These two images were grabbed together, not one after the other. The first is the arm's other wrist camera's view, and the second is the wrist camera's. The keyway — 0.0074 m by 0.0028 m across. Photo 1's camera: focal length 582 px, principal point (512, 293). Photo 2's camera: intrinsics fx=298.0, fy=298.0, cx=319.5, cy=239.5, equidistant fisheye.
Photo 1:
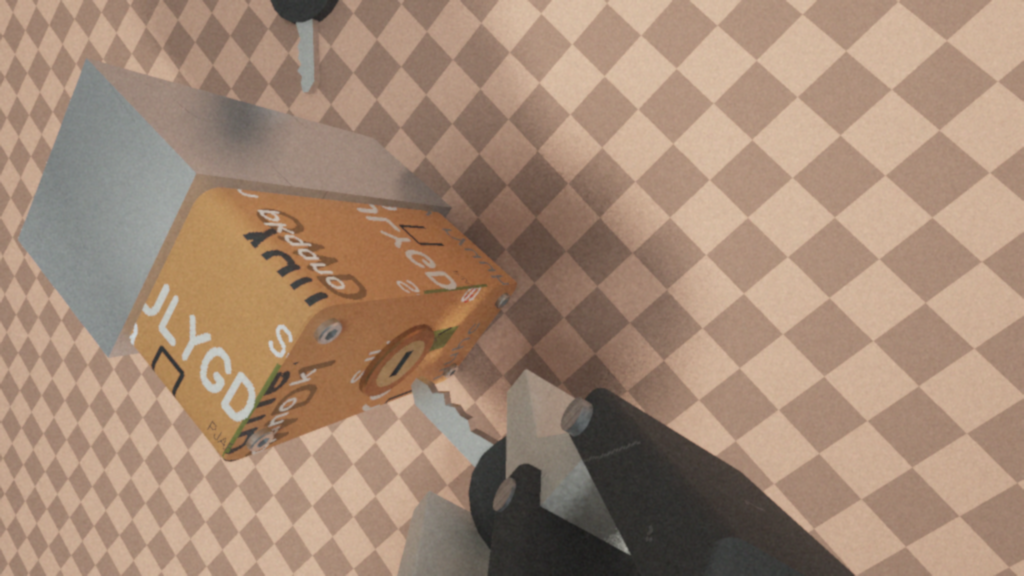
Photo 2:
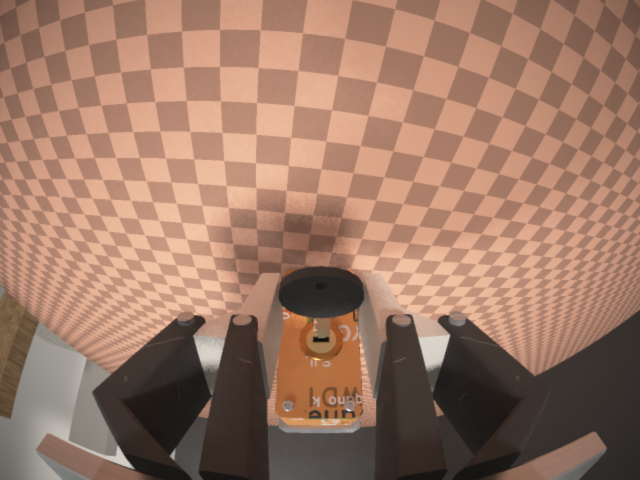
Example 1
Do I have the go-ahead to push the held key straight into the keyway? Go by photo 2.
Yes. It's lined up and straight, so guide it straight in.
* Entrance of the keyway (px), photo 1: (401, 363)
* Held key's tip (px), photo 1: (416, 380)
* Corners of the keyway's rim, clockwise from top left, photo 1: (406, 351), (413, 349), (396, 375), (388, 377)
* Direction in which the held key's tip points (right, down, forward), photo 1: [-0.71, -0.64, 0.28]
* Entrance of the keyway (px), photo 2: (321, 339)
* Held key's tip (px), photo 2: (321, 335)
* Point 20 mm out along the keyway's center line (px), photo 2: (321, 320)
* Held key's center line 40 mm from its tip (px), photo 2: (321, 286)
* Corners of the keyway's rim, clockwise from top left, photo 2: (312, 336), (329, 336), (329, 342), (312, 342)
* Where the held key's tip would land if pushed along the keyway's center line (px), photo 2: (321, 339)
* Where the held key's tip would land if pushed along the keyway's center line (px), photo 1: (400, 363)
